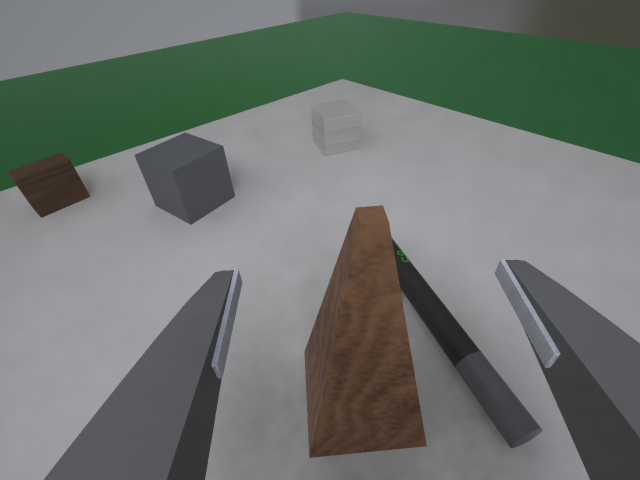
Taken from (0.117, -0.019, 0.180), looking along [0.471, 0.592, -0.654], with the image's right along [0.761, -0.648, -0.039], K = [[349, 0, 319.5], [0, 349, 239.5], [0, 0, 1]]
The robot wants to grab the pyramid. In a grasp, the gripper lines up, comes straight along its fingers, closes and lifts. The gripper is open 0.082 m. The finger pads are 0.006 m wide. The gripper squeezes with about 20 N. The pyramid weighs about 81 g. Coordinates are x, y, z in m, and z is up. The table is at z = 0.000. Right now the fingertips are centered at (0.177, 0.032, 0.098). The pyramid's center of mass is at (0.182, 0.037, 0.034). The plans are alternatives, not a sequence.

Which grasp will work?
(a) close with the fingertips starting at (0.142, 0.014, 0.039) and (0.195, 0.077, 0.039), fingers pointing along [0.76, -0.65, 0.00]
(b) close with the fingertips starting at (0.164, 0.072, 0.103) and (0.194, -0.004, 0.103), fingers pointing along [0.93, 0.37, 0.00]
(a)
